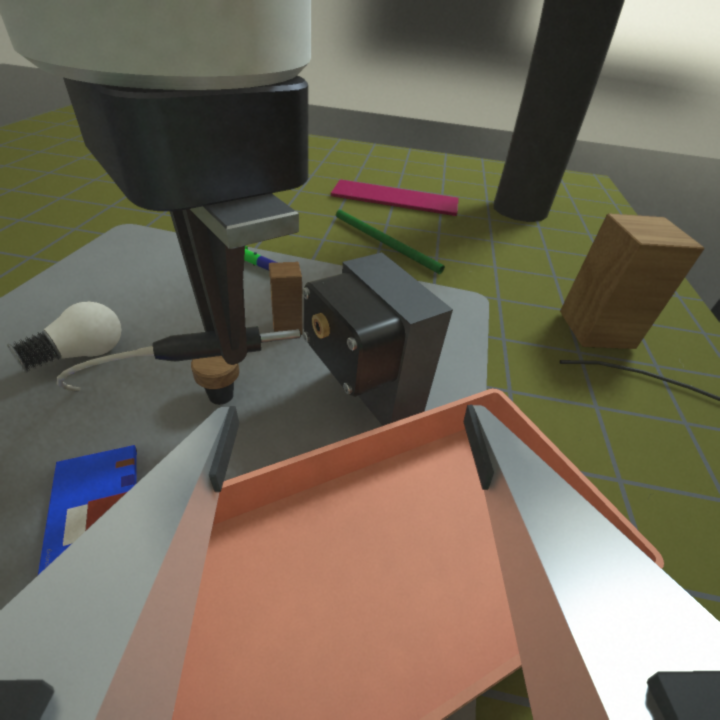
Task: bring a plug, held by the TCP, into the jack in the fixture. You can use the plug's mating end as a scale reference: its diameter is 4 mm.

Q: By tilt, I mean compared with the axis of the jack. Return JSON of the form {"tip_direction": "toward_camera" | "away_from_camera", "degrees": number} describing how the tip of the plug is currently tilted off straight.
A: {"tip_direction": "toward_camera", "degrees": 10.1}
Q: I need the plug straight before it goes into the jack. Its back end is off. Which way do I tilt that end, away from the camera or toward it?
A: Toward the camera.
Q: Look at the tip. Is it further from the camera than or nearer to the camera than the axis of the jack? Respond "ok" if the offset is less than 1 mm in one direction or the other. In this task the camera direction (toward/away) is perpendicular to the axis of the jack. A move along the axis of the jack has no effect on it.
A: Further
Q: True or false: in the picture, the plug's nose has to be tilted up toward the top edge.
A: True
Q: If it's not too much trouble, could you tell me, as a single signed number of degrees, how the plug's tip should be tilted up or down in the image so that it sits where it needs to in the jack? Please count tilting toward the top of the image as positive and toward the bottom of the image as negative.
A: +10.4°
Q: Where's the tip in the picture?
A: (300, 333)
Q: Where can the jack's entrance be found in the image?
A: (317, 326)
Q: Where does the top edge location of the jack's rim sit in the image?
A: (316, 321)
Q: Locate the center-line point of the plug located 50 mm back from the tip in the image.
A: (180, 347)
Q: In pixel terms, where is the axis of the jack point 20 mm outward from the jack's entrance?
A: (275, 339)
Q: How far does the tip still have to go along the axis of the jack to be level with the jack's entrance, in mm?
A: 6.0 mm
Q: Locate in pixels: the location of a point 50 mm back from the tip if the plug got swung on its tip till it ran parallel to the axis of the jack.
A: (185, 369)
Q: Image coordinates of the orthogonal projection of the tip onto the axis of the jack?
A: (305, 330)
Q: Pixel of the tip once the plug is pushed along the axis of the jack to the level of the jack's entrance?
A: (312, 330)
